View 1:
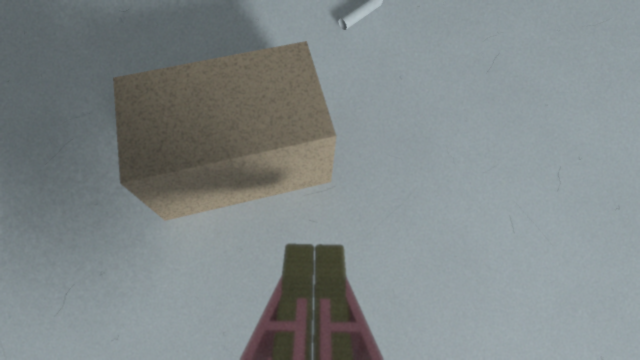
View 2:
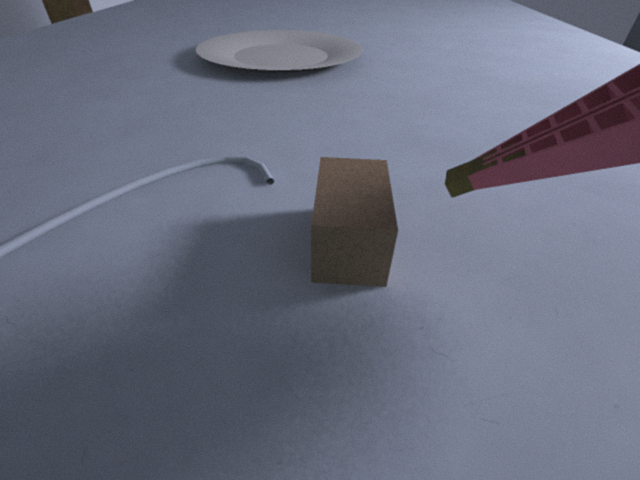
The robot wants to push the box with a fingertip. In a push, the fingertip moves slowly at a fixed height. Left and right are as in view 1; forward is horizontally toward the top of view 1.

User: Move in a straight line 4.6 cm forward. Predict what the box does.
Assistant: It slides, and turns counterclockwise by about 20° (seen from above).

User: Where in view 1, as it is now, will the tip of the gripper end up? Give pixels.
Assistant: (316, 119)

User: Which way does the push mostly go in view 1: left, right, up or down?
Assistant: up
